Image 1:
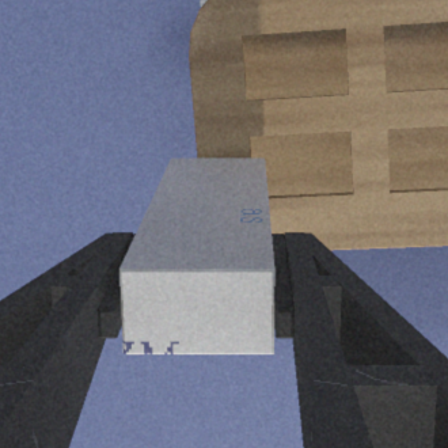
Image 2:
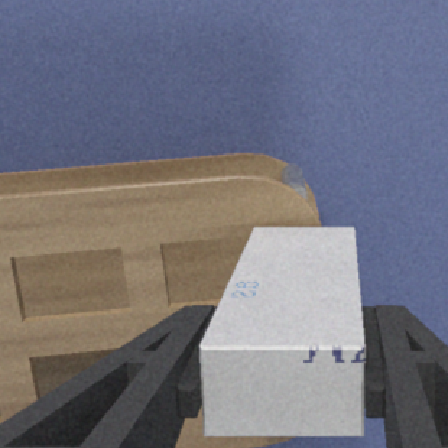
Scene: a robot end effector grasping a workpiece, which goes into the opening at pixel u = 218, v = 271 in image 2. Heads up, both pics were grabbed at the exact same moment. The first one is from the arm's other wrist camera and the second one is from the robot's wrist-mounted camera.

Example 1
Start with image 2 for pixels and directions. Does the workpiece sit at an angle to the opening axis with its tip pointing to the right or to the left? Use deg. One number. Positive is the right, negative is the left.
5.2

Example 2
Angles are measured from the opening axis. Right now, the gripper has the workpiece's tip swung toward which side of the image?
Right

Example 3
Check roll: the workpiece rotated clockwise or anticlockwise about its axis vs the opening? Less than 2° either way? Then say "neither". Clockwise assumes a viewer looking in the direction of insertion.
clockwise

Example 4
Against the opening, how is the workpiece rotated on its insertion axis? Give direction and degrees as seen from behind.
Clockwise 4.1°

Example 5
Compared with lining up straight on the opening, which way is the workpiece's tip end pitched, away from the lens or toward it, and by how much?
Away from the lens, 1.9°

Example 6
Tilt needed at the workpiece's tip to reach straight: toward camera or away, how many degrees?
Toward, 1.9°

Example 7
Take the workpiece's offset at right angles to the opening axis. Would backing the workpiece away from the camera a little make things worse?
No

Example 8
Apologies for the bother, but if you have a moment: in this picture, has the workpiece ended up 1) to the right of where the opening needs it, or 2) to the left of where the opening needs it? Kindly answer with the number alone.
1

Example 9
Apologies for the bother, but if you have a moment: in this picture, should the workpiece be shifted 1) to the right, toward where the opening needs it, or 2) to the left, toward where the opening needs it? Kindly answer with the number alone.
2

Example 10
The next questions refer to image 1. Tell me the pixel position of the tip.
(218,184)

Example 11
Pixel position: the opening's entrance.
(301,165)

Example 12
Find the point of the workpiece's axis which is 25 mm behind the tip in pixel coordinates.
(212,224)

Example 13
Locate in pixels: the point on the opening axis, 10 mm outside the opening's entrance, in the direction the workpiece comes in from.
(300,176)

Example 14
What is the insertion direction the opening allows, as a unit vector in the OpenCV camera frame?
[0.09, -0.17, 0.98]

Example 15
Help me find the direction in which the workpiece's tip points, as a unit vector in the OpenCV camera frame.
[0.00, -0.21, 0.98]

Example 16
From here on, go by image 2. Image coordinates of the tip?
(304,256)

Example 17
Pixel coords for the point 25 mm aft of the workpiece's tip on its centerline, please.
(298,297)

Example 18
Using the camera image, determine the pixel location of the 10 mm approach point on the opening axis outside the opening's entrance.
(214,288)

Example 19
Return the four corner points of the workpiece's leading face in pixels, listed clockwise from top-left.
(254,227), (354,227), (353,284), (256,284)

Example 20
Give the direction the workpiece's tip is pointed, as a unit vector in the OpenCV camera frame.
[0.00, -0.21, 0.98]

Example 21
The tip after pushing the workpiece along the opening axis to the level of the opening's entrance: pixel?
(303,251)

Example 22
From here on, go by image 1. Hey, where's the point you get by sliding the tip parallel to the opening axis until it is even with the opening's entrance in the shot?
(220,181)
